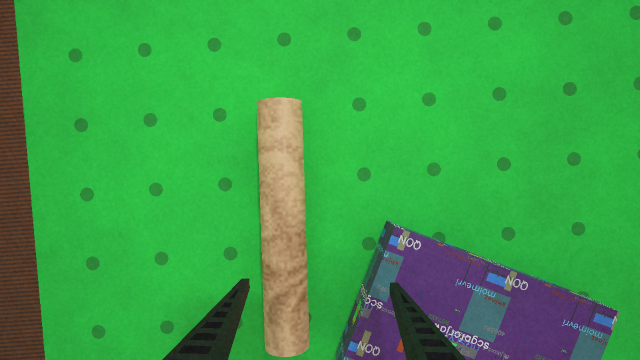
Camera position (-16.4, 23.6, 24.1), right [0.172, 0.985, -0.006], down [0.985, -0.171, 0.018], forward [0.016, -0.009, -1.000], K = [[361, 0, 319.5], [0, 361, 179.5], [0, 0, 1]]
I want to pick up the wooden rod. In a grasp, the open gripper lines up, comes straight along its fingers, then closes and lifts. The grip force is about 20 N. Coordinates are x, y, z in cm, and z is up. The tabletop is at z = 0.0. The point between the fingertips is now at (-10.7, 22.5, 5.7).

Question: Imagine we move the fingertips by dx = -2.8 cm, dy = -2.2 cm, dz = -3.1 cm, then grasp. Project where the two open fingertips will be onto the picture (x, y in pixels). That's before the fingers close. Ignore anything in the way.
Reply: (215, 228) and (335, 231)

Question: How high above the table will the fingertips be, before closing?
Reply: 2.6 cm

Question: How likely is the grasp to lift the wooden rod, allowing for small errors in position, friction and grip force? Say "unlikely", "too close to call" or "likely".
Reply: unlikely

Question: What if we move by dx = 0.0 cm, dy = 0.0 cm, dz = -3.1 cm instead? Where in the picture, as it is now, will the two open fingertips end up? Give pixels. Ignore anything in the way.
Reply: (259, 267) and (380, 271)

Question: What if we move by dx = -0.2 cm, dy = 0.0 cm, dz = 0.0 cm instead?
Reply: (248, 279) and (388, 283)
